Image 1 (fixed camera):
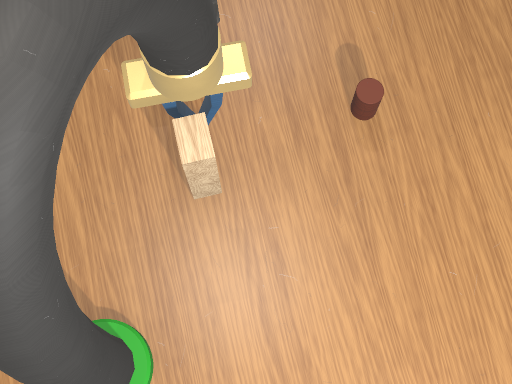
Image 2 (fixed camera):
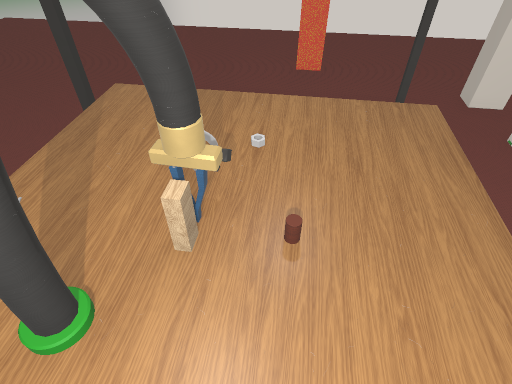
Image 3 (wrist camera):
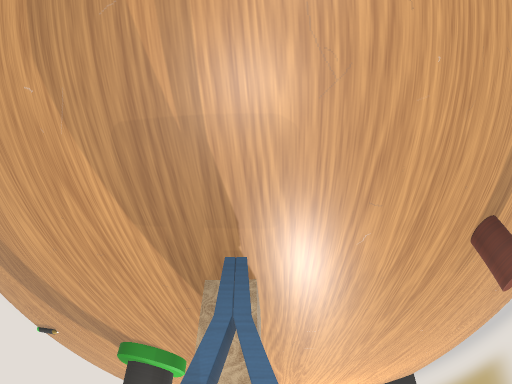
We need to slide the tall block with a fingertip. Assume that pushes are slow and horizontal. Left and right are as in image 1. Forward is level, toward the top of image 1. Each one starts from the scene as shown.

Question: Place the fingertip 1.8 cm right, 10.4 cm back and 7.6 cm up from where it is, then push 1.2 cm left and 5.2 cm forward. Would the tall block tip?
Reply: Yes

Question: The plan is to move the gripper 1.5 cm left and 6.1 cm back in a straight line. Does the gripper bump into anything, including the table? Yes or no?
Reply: Yes

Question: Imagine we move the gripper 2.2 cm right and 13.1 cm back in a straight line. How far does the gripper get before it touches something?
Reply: About 1.5 cm
